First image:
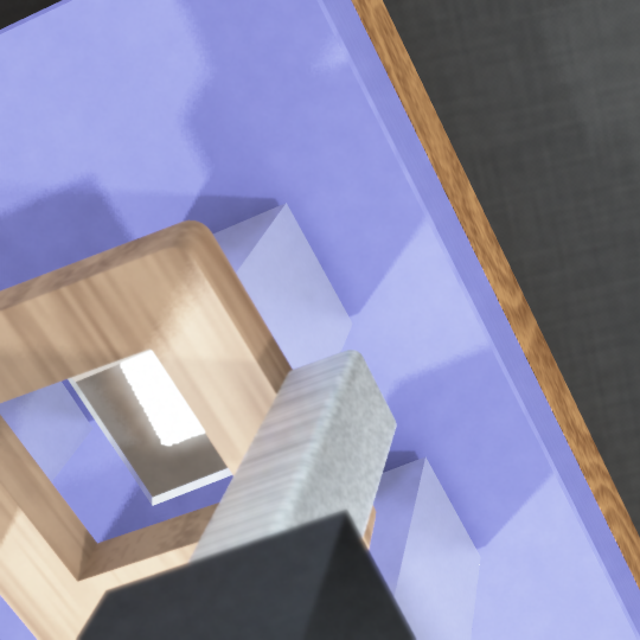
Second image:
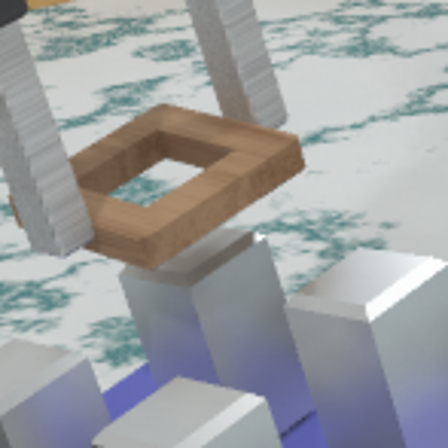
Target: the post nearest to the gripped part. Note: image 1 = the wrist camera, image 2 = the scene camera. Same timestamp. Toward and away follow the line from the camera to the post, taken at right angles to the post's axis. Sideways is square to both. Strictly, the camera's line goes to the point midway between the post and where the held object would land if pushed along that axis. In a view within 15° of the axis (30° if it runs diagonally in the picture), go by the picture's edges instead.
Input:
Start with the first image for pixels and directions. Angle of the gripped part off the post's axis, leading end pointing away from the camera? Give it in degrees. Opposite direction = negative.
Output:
-4
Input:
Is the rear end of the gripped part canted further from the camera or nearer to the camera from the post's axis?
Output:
Further
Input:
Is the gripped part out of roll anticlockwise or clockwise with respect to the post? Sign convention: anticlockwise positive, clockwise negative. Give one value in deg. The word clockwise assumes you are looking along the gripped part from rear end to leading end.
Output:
-2
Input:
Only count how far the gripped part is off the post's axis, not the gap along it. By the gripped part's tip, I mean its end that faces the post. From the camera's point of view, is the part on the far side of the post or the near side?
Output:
The near side
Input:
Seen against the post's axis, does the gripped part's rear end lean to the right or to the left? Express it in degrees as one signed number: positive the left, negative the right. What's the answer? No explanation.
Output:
-4
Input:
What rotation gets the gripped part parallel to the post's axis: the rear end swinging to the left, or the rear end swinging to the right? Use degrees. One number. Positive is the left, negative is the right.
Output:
4
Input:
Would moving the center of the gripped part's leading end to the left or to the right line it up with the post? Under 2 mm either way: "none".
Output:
Right
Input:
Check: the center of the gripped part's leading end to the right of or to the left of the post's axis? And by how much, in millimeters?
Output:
Left, 3.2 mm
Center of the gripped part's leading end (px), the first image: (131, 436)
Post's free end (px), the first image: (177, 416)
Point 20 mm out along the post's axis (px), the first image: (122, 499)
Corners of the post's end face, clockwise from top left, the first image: (75, 381), (203, 329), (275, 449), (152, 497)
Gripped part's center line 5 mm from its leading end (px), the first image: (117, 461)
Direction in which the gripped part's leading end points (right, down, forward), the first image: [-0.01, -0.49, 0.87]
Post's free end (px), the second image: (188, 247)
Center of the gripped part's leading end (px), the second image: (160, 196)
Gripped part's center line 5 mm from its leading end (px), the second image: (154, 175)
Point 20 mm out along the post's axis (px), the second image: (159, 160)
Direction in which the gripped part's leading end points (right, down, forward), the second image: [0.23, 0.85, 0.47]
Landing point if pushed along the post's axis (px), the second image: (176, 245)
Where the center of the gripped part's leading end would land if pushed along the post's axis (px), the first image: (161, 392)
